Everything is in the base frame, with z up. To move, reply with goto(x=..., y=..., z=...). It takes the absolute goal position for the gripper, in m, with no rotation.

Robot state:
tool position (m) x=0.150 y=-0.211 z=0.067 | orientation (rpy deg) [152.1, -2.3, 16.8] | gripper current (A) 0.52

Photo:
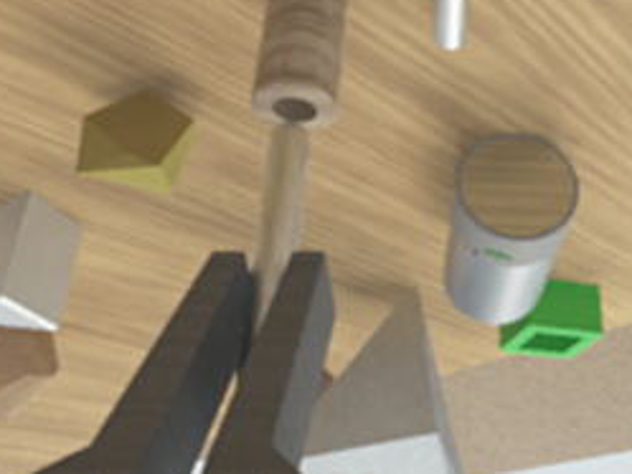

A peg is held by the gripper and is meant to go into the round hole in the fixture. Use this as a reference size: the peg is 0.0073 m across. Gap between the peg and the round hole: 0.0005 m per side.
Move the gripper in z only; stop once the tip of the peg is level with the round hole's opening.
goto(x=0.150, y=-0.211, z=0.063)
